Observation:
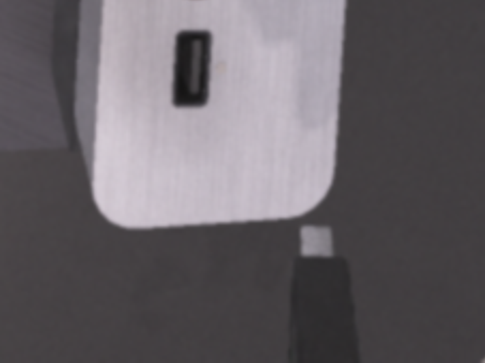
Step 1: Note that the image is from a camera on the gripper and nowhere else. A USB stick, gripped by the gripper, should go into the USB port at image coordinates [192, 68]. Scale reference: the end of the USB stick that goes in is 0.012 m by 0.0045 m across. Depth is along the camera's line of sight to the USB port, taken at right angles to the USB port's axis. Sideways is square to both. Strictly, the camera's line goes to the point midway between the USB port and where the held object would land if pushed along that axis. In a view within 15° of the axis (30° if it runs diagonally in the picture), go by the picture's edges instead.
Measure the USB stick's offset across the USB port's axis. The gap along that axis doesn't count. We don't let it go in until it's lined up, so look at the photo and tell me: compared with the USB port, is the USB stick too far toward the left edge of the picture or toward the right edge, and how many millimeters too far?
Toward the right edge, 2.2 mm

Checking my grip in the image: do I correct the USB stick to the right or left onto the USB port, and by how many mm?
Left, 2.2 mm

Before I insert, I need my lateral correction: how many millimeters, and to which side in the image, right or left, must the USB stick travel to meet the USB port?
2.2 mm, left

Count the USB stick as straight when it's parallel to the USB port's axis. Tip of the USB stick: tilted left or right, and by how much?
Right by 13°

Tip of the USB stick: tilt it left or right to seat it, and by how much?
Left by 13°

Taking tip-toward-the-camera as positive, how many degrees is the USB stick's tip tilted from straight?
-7 degrees

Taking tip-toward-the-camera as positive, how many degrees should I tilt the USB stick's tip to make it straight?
7 degrees

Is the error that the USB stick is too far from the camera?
Yes

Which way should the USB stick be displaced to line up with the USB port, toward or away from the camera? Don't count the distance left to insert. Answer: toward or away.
toward

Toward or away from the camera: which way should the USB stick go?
Toward the camera
